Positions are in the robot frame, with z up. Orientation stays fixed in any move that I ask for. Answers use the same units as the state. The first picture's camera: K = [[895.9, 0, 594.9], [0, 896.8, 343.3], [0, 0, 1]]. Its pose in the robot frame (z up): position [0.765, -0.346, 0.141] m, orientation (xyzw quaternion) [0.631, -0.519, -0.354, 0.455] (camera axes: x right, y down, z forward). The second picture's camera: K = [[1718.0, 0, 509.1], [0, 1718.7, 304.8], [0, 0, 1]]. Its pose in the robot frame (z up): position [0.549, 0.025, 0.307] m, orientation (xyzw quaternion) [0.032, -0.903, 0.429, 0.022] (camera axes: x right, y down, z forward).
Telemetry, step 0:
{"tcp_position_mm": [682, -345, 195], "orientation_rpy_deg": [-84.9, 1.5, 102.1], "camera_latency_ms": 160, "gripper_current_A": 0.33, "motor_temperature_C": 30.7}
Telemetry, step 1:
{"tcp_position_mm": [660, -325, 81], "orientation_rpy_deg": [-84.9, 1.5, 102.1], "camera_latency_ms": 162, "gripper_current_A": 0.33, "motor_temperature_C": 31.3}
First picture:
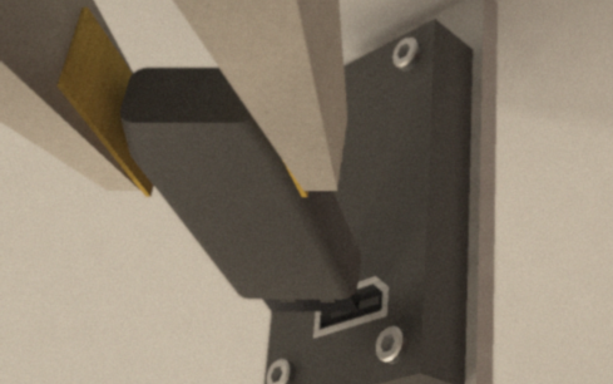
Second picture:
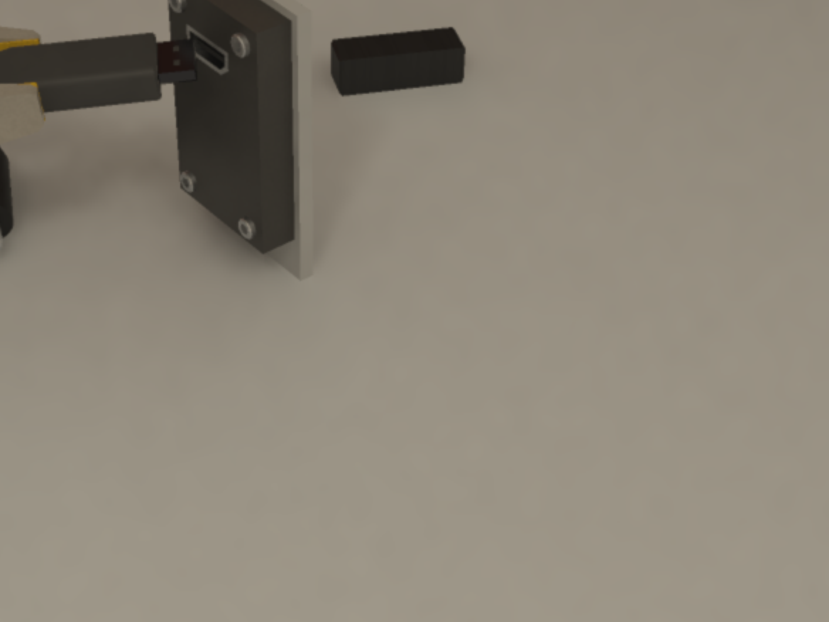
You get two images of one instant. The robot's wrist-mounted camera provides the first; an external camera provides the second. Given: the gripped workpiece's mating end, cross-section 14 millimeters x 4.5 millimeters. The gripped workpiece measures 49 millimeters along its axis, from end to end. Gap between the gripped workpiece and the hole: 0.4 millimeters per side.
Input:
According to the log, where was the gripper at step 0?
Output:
[682, -345, 195]
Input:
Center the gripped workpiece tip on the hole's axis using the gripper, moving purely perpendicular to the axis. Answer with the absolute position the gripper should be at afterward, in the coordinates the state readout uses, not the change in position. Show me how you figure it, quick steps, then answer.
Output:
Now at [660, -325, 81]
Move by [2, -2, 0]
x: 660 + 2 = 662
y: -325 - 2 = -327
z: 81 + 0 = 81
So: [662, -327, 81]
